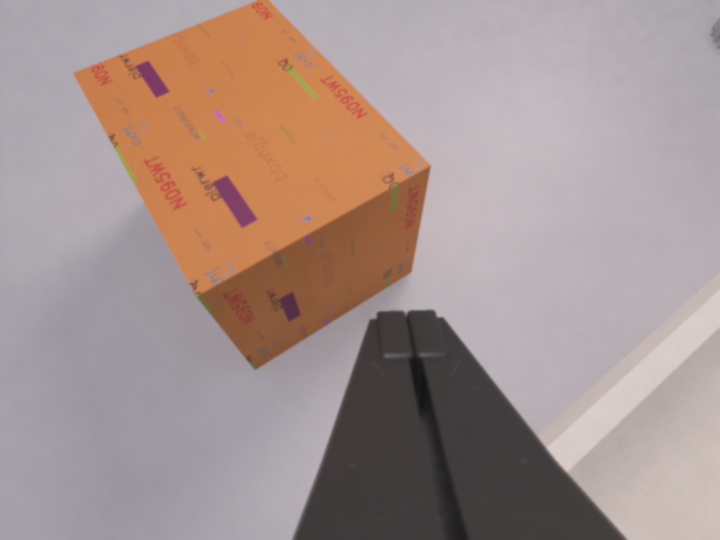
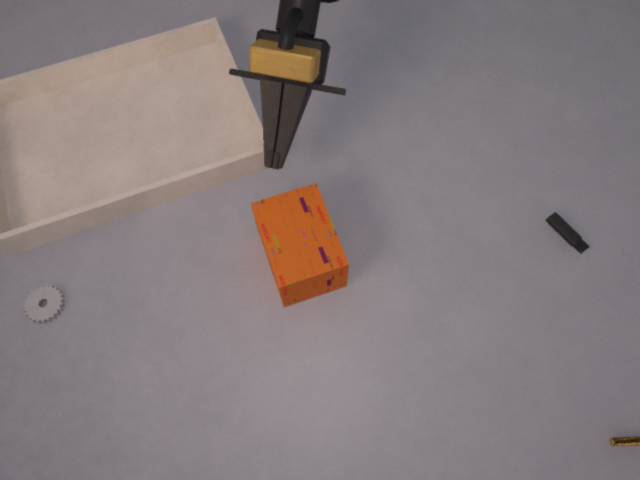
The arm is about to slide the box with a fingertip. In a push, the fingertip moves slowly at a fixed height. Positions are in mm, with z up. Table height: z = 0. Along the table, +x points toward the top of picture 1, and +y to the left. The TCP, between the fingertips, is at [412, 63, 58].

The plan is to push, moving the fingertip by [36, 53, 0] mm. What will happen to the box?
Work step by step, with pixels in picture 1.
The push goes from [405, 341] to [206, 217].
In picture 1, it goes mostly left.
The center of mass is at [260, 183]. Projected to the push's height, it's at [242, 128].
The push's line passes below the center of mass.
Pushing left, below the center of mass, turns it clockwise.
Answer: It slides, and turns clockwise by about 20° (seen from above).

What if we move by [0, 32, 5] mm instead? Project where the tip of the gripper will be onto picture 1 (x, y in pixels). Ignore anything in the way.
[268, 334]

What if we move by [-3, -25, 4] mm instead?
[517, 345]

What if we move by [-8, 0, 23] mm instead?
[416, 339]
